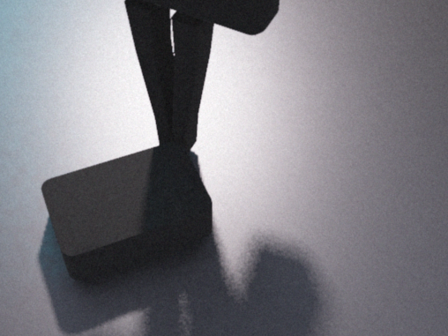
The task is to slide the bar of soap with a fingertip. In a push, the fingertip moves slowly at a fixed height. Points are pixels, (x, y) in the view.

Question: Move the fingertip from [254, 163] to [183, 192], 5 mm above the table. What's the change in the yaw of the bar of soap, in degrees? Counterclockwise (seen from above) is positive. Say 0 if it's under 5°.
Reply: 0
